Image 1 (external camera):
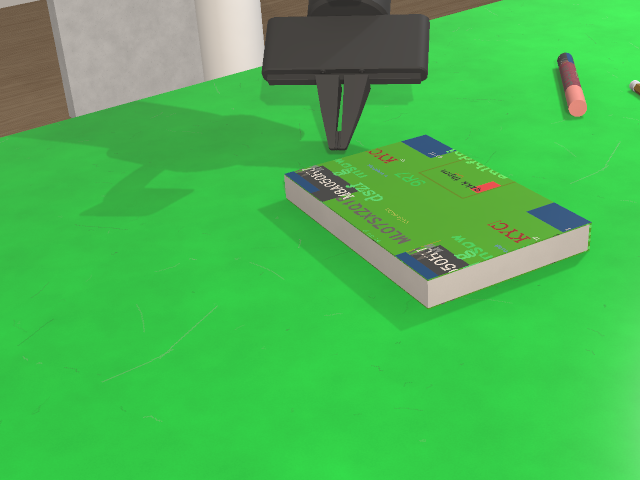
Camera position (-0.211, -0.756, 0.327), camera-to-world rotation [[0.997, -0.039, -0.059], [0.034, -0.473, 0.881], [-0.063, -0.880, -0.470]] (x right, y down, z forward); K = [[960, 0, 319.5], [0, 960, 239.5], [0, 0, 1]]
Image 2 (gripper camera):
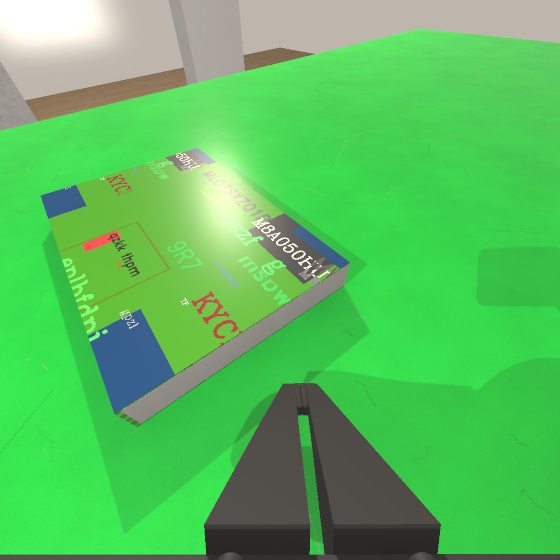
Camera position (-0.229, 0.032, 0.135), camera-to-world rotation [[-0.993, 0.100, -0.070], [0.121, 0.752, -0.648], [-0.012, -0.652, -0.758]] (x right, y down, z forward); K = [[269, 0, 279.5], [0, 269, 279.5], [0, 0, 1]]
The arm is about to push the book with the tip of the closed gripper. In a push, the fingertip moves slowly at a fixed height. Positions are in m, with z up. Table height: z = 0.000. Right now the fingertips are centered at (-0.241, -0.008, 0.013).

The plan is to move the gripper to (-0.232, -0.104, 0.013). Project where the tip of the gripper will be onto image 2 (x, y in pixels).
(262, 244)

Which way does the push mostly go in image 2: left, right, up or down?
up

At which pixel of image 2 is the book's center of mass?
(178, 236)

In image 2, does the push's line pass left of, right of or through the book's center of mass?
Right of it

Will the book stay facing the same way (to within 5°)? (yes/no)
no

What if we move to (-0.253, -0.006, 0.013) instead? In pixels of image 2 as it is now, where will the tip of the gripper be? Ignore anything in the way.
(326, 388)

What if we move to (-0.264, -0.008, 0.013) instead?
(349, 380)
